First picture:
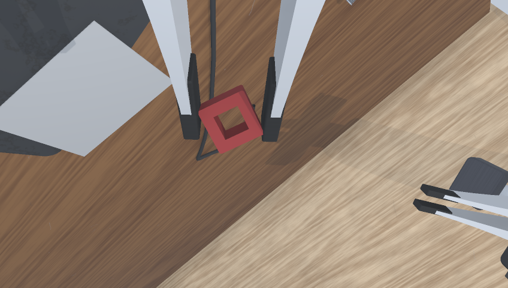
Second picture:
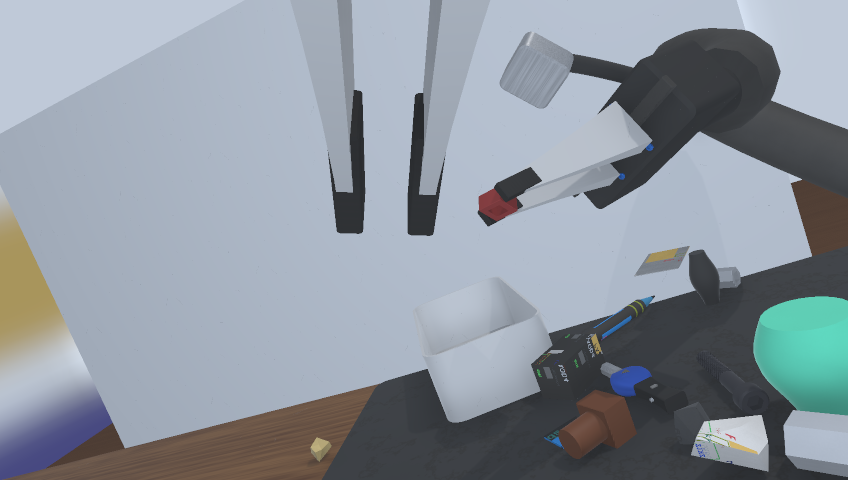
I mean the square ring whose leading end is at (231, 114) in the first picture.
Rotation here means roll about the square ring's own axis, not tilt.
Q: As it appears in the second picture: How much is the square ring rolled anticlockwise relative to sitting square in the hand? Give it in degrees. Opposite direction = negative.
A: -28

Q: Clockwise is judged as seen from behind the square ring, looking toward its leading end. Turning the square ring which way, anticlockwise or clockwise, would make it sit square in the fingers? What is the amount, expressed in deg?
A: 28° clockwise

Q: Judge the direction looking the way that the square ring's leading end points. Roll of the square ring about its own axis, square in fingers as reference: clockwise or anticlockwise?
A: anticlockwise

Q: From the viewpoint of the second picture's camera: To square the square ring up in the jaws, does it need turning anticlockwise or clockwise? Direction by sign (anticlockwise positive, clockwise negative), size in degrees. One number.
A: +28
